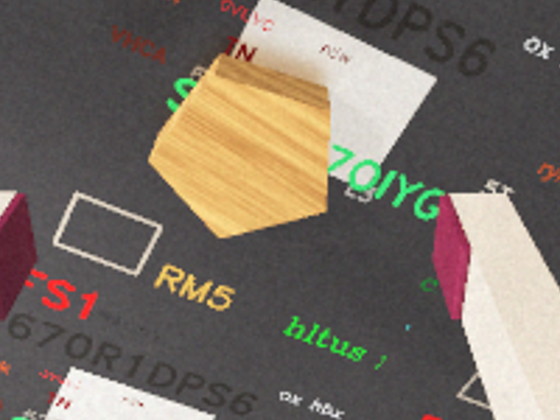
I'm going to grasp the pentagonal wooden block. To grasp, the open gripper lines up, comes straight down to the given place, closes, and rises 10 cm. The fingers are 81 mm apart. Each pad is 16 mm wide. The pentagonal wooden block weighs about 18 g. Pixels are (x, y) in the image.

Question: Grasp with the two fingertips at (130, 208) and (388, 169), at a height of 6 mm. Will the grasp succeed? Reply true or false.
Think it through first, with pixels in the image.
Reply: Way in: clear.
The fingers overlap it by 10 mm from their tips.
Width at the pads: 42 mm
Once gripped, the pads press on it about 20° from head-on.
Weight: about 18 g
Center of mass: (249, 148), 17 mm horizontally from the middle of where it's gripped
The pads can hold that.
Answer: true
